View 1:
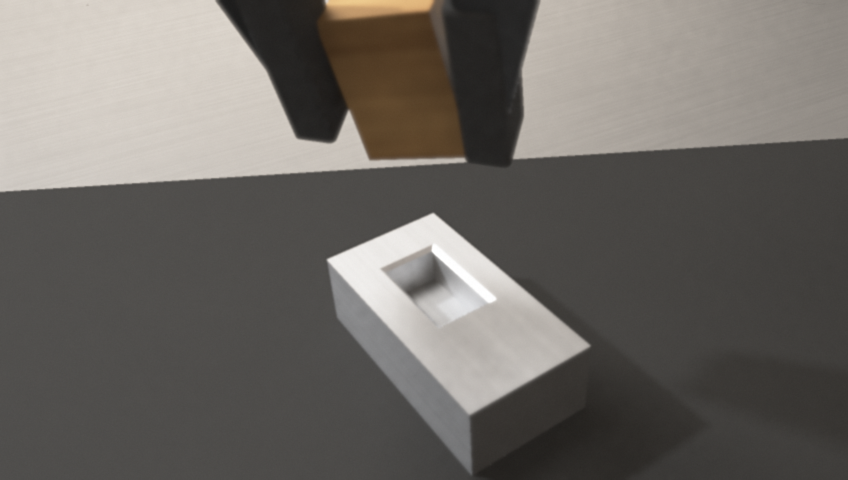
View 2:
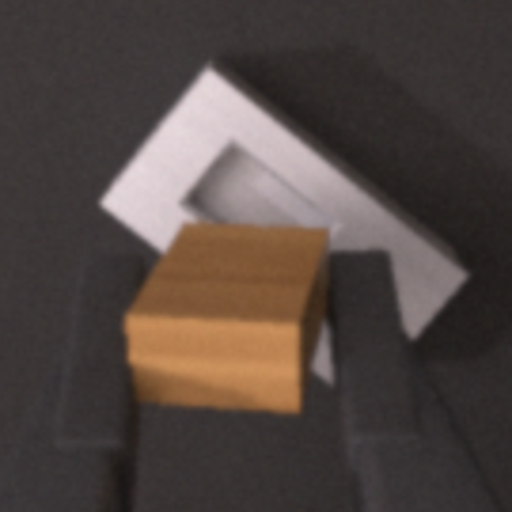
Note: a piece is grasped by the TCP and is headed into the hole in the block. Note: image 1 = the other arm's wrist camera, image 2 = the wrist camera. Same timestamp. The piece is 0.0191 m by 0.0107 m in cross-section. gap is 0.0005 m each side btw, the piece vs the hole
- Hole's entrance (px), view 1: (435, 283)
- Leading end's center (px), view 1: (427, 140)
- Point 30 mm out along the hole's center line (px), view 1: (427, 156)
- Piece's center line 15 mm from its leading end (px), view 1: (404, 69)
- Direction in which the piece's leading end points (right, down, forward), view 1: [0.26, 0.70, 0.66]
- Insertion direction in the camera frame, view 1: [0.06, 0.79, 0.61]
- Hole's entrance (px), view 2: (259, 214)
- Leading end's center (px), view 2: (256, 262)
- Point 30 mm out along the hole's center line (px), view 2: (258, 265)
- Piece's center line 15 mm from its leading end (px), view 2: (235, 312)
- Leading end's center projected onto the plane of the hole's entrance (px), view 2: (258, 207)
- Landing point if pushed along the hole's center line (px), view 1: (436, 279)
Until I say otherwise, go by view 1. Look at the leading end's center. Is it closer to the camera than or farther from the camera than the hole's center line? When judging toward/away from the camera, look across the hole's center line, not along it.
Farther
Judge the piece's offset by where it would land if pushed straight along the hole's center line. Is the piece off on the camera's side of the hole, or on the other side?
the other side
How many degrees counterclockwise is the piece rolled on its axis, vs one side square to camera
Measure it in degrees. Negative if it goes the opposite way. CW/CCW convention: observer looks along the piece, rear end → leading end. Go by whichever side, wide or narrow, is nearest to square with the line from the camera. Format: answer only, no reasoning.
-26.9
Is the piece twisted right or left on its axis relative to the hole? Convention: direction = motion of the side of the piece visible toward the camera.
Right
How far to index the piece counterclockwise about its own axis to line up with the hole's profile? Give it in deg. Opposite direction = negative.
-39.6
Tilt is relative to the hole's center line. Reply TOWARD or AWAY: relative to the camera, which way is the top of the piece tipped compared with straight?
TOWARD
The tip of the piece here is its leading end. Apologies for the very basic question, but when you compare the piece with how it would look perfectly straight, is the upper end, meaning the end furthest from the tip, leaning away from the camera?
No
